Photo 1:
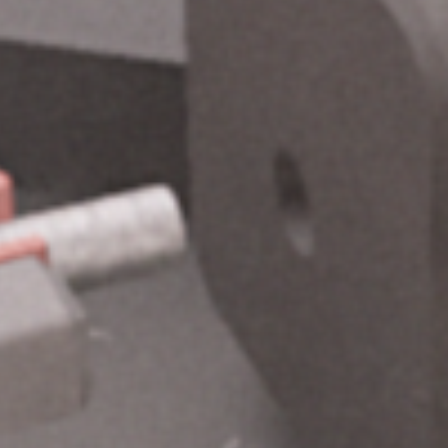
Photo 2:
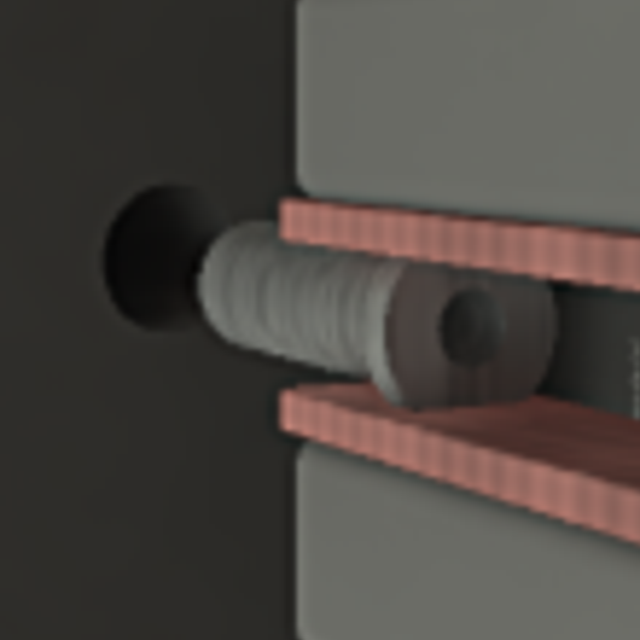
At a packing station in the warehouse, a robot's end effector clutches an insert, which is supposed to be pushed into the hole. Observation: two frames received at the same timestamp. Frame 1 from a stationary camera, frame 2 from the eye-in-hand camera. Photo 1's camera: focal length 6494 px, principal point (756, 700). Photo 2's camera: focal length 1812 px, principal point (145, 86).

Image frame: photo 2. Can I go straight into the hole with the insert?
Yes. It's lined up and straight, so guide it straight in.
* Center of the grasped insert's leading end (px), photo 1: (170, 228)
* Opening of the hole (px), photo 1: (293, 201)
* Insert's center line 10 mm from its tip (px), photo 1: (64, 253)
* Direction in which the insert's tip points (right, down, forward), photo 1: [0.91, -0.25, 0.33]
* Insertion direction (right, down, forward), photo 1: [0.91, -0.25, 0.33]
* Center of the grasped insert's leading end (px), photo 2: (256, 283)
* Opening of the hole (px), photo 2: (170, 258)
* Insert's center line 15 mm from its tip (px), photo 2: (392, 311)
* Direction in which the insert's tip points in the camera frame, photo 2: [-0.42, 0.00, 0.91]
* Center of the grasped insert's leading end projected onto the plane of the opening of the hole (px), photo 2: (173, 266)
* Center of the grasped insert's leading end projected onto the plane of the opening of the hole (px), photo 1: (291, 199)
